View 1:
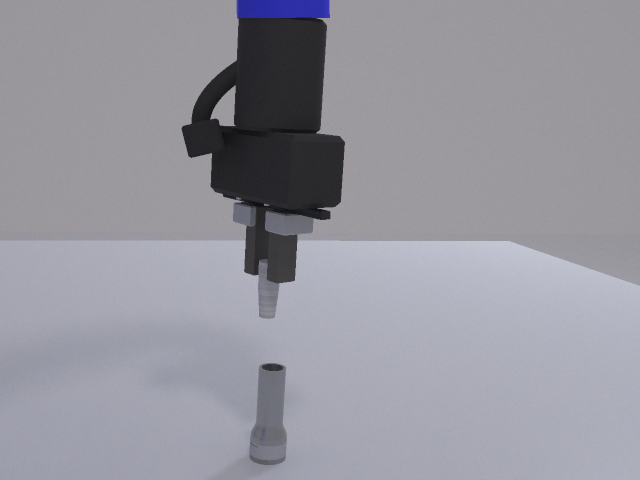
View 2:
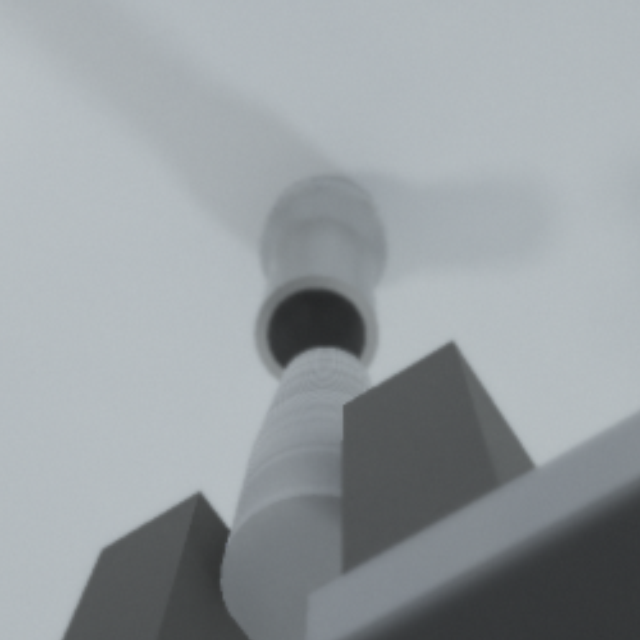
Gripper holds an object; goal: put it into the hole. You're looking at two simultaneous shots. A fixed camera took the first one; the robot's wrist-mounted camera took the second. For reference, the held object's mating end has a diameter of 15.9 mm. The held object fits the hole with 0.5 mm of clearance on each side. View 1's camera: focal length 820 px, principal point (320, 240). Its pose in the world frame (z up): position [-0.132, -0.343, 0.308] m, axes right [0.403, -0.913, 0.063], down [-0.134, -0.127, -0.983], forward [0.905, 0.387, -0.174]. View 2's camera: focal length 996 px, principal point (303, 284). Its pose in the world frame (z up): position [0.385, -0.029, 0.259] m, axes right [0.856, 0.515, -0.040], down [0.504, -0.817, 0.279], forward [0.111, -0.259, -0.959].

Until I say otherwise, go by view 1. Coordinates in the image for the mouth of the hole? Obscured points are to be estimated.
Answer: (272, 367)
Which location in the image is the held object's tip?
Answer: (267, 316)
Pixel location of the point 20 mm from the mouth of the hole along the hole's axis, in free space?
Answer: (273, 342)
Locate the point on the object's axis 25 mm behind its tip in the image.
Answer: (268, 284)
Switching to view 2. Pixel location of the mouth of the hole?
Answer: (316, 335)
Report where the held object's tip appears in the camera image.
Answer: (326, 392)
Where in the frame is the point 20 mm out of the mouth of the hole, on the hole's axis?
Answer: (312, 379)
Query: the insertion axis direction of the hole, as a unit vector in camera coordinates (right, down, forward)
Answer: [0.04, -0.28, 0.96]
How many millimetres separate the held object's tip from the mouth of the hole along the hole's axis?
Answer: 39.6 mm
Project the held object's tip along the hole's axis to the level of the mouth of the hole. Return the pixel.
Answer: (330, 300)
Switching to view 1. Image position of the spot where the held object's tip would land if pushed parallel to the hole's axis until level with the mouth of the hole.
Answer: (264, 366)
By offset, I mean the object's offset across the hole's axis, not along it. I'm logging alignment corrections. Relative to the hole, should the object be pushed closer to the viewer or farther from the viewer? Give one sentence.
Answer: It should be pushed closer to the viewer.
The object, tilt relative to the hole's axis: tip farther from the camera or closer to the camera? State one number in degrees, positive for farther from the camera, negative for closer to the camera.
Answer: 0
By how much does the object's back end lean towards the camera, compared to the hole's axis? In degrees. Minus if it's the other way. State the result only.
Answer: 0
